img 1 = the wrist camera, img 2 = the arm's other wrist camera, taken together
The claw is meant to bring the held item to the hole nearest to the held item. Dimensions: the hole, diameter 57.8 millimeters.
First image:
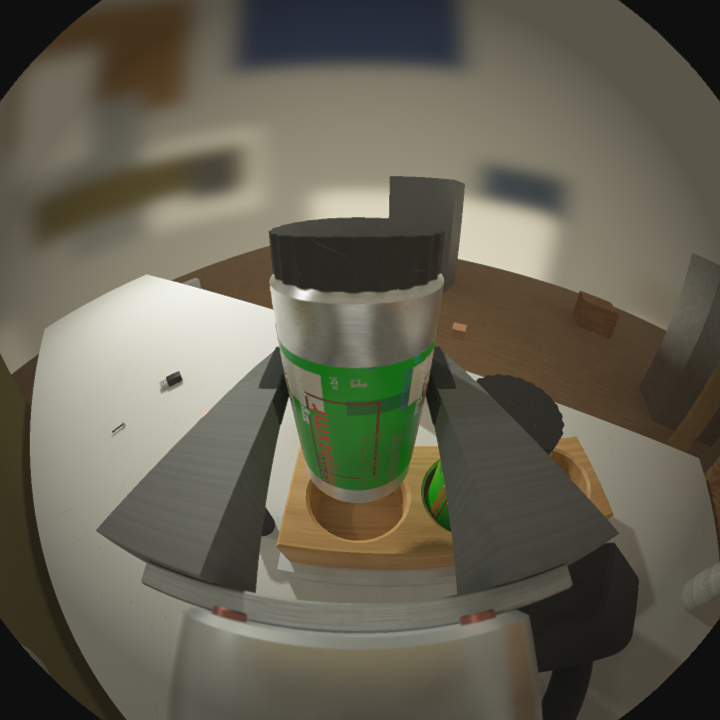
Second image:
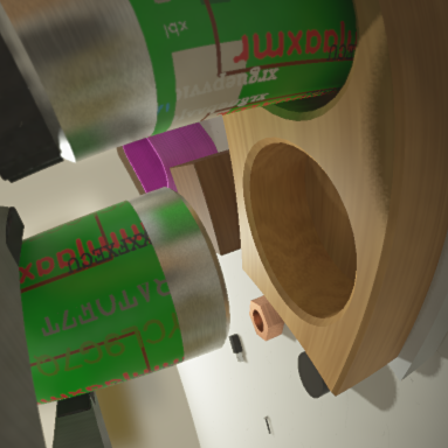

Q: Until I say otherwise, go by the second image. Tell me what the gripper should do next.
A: It's lined up and straight, so push it straight in.
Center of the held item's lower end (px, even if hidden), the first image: (357, 459)
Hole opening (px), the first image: (358, 494)
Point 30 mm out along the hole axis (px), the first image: (357, 467)
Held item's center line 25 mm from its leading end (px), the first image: (357, 425)
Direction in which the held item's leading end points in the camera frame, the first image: [0.00, 0.82, 0.57]
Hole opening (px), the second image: (291, 234)
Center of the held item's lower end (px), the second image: (196, 266)
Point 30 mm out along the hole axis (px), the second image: (213, 263)
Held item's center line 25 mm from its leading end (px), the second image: (119, 293)
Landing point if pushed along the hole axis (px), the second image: (288, 231)
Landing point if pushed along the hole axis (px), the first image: (358, 491)
